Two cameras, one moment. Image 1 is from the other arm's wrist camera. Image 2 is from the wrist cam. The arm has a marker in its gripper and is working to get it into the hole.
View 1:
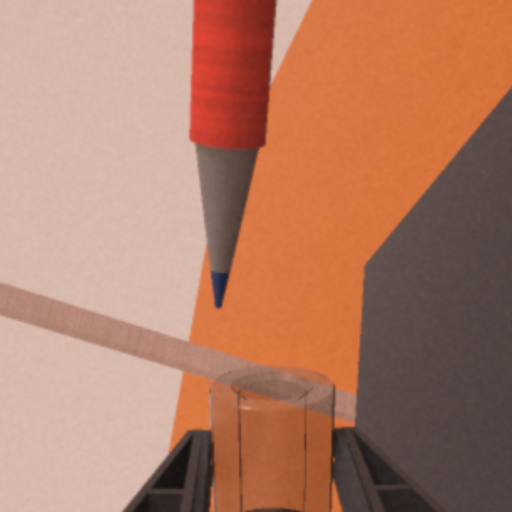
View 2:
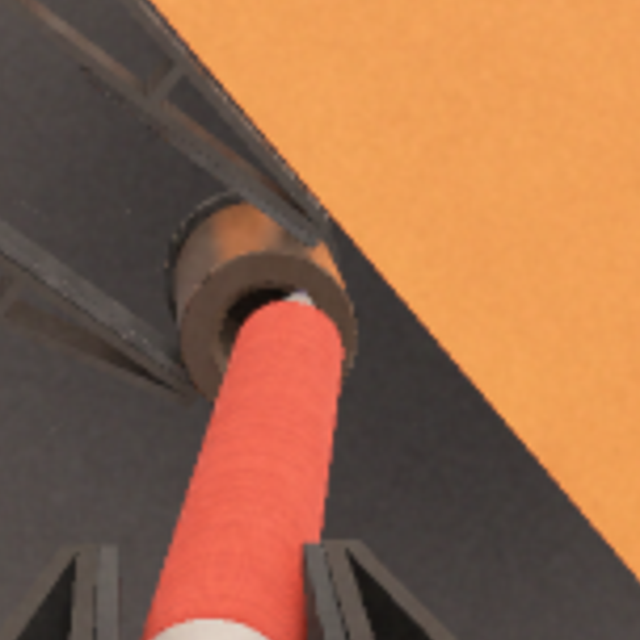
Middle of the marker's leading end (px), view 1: (218, 307)
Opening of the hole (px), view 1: (272, 385)
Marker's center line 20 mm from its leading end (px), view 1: (224, 189)
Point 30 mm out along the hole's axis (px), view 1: (271, 219)
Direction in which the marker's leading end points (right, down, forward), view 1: [-0.08, 0.86, 0.51]
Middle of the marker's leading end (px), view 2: (301, 294)
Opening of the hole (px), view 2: (268, 338)
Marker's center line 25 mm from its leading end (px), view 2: (289, 348)
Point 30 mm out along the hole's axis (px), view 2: (285, 402)
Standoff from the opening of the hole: 16 mm
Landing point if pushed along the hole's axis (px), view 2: (291, 266)
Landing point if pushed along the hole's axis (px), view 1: (221, 393)

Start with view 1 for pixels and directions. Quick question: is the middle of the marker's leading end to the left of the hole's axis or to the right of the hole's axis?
Left

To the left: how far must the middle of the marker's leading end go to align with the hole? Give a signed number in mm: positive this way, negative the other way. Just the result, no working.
-9

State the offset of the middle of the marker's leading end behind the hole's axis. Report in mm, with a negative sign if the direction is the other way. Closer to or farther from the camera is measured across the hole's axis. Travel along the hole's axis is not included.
-4

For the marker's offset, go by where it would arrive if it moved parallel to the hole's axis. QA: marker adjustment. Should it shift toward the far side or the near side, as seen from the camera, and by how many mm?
Far side, 4 mm

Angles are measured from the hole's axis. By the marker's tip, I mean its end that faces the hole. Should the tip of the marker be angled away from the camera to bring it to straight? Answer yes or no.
no

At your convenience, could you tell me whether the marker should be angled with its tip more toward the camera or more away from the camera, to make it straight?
Toward

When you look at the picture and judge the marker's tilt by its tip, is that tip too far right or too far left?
The tip is too far left.

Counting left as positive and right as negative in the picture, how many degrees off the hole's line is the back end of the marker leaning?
-5°

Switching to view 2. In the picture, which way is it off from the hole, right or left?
right

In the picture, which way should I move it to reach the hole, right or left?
left
